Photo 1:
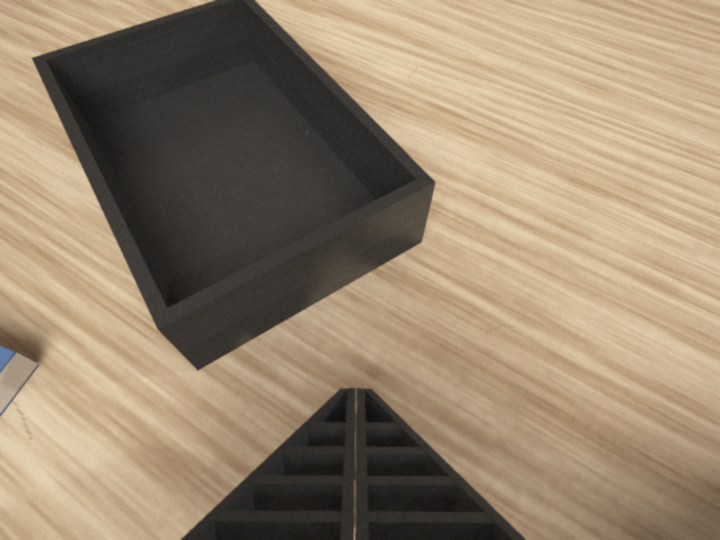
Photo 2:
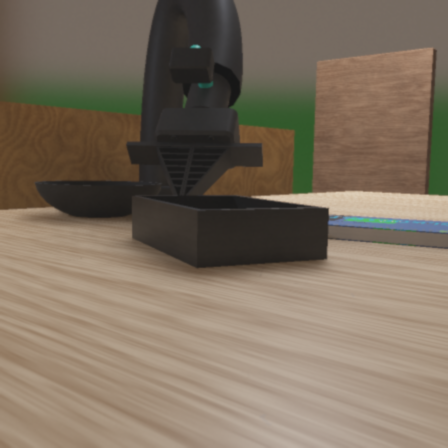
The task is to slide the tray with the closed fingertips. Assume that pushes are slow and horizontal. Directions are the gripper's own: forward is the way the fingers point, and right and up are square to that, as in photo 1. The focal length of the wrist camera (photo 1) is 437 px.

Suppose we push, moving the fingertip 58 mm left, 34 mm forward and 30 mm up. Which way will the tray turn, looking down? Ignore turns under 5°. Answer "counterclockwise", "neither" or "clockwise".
clockwise

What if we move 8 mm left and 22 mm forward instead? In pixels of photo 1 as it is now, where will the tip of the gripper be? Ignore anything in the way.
[329, 364]

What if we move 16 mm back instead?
[355, 461]

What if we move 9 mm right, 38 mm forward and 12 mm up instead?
[384, 304]

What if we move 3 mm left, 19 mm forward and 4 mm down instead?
[344, 382]

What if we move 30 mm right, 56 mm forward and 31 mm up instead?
[445, 232]

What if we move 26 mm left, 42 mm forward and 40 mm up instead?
[271, 213]
